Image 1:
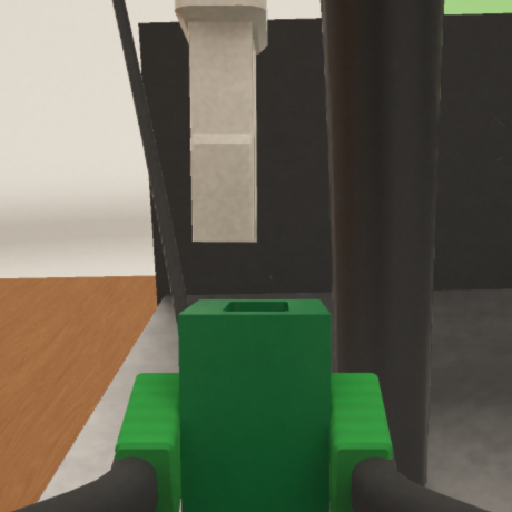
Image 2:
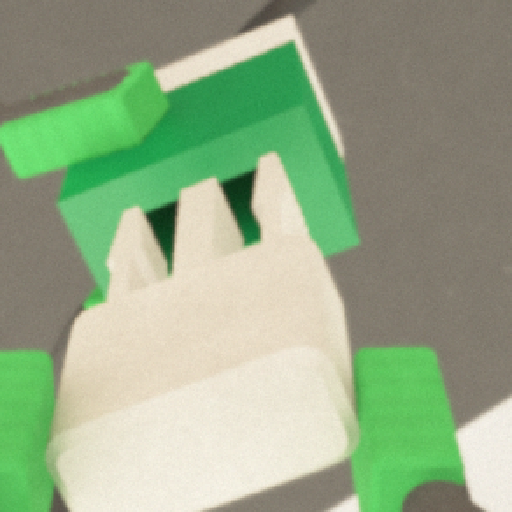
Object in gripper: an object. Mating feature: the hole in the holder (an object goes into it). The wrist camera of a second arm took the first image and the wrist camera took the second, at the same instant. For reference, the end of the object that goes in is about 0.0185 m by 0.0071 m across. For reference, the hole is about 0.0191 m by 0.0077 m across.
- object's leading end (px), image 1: (227, 241)
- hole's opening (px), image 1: (257, 306)
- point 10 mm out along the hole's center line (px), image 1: (257, 224)
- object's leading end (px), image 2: (212, 213)
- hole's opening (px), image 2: (209, 223)
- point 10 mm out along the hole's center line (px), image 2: (208, 261)
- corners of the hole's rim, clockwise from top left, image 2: (113, 224), (279, 158), (306, 222), (143, 285)
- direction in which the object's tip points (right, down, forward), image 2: [-0.01, -0.48, 0.88]
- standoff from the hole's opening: 7.9 mm
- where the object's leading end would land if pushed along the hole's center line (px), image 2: (213, 185)
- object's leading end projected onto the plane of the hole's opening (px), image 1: (227, 305)
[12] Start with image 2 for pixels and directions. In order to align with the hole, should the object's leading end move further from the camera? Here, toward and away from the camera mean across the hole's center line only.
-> yes
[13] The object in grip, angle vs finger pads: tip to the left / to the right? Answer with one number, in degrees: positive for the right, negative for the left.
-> 0
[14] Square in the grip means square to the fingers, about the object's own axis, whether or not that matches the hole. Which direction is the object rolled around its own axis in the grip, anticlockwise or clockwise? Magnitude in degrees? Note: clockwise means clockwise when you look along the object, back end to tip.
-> 22 degrees anticlockwise
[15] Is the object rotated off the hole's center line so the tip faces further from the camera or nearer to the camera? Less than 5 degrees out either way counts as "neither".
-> neither
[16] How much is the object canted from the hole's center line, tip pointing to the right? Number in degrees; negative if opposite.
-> 0
